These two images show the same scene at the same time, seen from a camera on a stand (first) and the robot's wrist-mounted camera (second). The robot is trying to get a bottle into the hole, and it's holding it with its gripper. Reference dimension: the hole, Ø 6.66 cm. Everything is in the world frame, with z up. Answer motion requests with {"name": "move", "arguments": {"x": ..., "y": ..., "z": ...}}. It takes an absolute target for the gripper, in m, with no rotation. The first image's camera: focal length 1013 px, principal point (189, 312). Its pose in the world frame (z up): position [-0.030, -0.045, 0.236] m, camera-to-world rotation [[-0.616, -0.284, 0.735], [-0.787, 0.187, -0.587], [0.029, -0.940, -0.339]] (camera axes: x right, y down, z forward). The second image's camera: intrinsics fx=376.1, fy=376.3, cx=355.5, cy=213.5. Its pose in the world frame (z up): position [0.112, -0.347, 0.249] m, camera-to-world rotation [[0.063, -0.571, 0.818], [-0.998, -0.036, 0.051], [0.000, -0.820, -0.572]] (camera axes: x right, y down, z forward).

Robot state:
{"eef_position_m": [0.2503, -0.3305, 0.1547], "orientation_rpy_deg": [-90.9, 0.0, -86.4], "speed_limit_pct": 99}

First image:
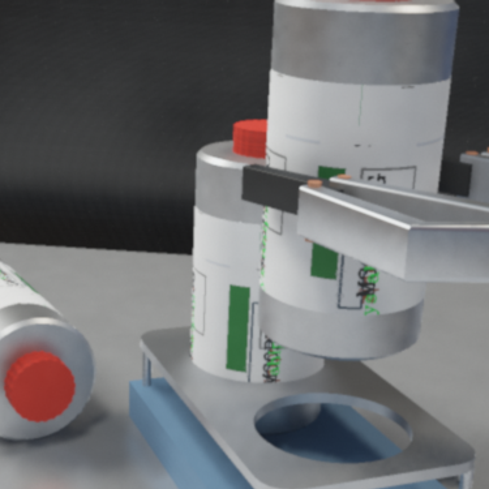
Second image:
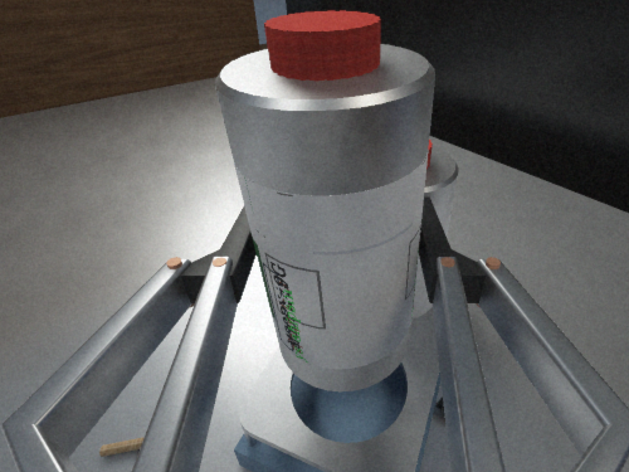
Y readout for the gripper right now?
-0.3305
